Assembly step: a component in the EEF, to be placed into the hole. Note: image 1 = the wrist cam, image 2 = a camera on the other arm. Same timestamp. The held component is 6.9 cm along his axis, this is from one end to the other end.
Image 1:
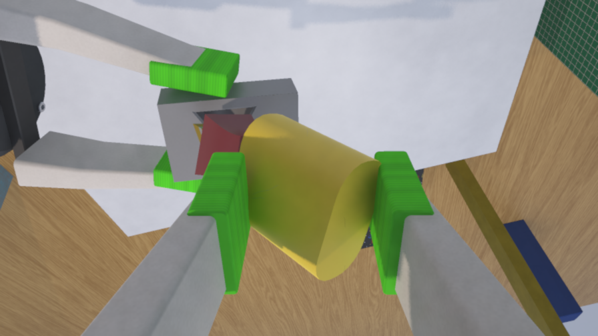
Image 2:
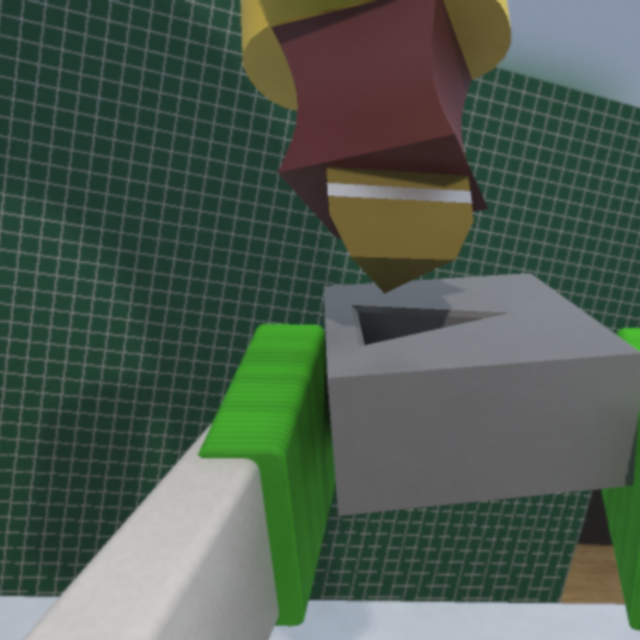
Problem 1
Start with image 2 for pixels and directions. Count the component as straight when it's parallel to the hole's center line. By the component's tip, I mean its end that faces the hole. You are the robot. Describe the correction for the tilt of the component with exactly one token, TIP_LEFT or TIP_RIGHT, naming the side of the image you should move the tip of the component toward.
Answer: TIP_LEFT

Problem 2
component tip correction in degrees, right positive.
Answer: -2

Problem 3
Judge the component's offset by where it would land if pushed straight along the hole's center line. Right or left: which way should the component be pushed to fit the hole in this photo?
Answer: It should be pushed to the right.

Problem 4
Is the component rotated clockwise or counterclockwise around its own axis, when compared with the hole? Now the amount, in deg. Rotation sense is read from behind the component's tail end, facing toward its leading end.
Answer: Clockwise, 20 degrees

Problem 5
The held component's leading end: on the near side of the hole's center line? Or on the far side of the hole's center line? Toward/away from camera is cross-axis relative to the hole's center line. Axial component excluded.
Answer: Near side

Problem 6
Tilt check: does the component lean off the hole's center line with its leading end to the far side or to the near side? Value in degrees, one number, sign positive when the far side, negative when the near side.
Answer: -33

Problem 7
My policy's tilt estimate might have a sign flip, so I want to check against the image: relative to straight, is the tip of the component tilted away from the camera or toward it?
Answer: The tip is tilted toward the camera.
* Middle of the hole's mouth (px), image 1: (226, 125)
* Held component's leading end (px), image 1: (206, 133)
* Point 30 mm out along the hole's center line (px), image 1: (230, 166)
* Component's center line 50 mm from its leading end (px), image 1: (301, 191)
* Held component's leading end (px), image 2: (397, 270)
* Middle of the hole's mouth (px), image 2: (407, 320)
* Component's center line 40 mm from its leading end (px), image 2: (373, 3)
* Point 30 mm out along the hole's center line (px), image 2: (395, 86)
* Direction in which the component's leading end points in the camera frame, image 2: [0.11, 0.95, -0.30]
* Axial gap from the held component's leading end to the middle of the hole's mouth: 0.0081 m
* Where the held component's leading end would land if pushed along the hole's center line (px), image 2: (400, 334)
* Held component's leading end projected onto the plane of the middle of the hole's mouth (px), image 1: (206, 123)
